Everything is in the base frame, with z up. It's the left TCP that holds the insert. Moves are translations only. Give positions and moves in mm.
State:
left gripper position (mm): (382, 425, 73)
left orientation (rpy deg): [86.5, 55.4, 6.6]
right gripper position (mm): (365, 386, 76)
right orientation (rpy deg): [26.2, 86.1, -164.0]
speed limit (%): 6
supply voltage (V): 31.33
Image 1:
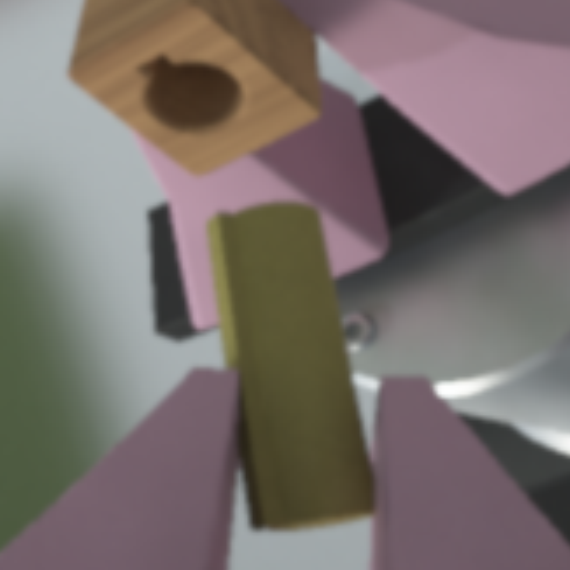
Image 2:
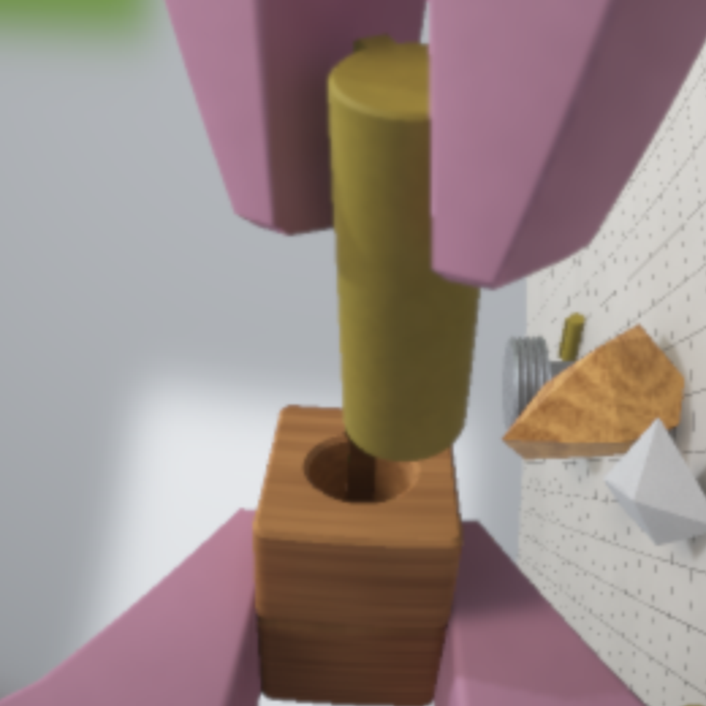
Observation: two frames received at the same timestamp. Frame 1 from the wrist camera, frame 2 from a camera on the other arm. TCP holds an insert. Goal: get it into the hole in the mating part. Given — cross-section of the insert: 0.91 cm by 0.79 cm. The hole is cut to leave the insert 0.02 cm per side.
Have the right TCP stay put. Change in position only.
(0, 0, 0)
